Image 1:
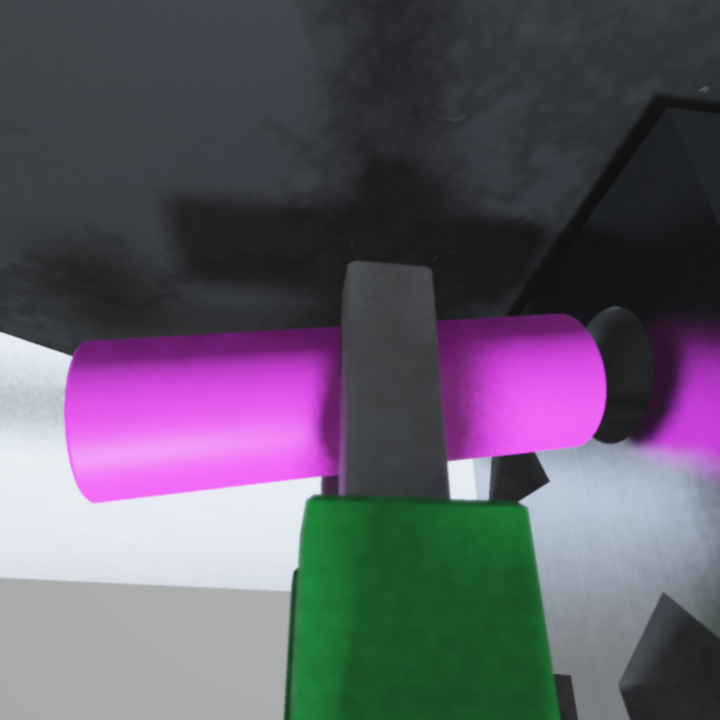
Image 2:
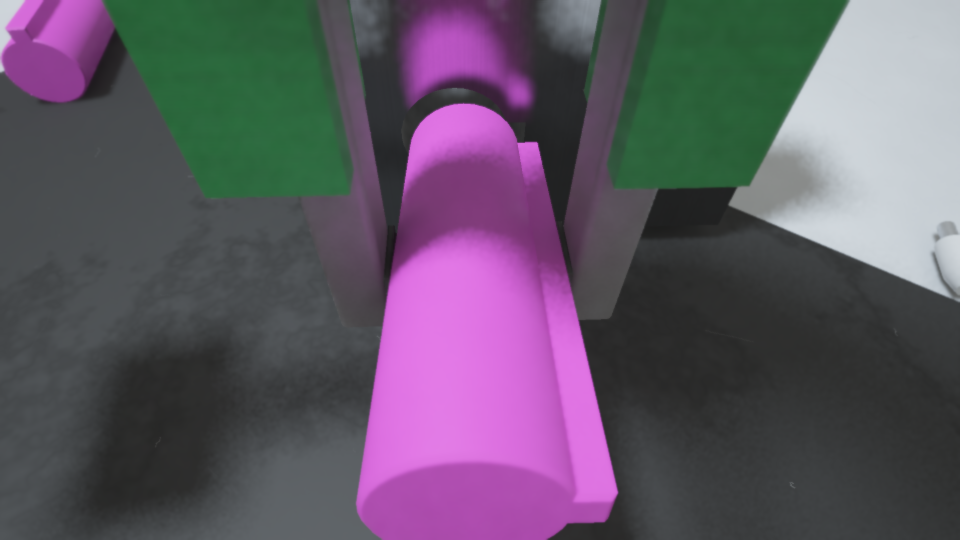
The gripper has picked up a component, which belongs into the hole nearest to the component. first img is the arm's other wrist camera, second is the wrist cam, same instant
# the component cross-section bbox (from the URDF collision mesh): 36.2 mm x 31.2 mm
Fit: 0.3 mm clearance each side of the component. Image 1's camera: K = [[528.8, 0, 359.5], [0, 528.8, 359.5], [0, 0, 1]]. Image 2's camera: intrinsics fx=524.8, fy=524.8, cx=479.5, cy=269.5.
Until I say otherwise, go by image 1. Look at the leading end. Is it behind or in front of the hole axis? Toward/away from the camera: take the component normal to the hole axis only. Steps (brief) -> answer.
Image 1: leading end at [563, 379], hole at [607, 375]
Image 2: leading end at [464, 154], hole at [455, 135]
Let g be the gap along the axis, d the offset away from image 1's camera, and s the offset downward in image 1
s ≈ 1.7 mm
In image 1 it looks 9.3 mm out along the axis: 0.85 g + 0.53 d = 9.3
In image 2 it looks 2.5 mm across the axis (right is positive): 0.88 d + 0.48 s = 2.5
Solving: g = 9.7 mm, d = 1.9 mm
=> Behind
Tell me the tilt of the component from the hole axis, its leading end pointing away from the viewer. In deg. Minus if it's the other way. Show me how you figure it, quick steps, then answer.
If it were straight, the component would be seen about 62° from end-on
It's seen about 57° from end-on
Its tail end leans 62 - 57 = 5° toward the viewer, so its leading end points away from the viewer
=> 5
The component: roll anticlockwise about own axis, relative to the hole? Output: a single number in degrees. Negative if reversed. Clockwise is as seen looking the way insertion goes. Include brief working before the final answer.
Across its leading end, its midline runs from [543, 327] to [586, 438]
Matched to the hole, that would run from [543, 327] to [586, 438]
So it's rolled about 0°
=> 0
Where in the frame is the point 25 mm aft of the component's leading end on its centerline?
[464, 388]
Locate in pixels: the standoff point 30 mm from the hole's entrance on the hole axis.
[484, 367]
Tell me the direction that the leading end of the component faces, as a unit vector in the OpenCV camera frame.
[0.97, -0.07, 0.21]
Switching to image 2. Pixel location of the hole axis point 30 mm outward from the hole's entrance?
[457, 205]
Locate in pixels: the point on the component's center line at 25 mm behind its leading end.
[465, 203]
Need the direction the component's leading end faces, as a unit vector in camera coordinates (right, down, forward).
[-0.03, -0.66, 0.75]
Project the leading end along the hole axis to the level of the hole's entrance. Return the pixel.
[463, 134]
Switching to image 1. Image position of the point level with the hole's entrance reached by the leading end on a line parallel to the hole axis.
[602, 382]
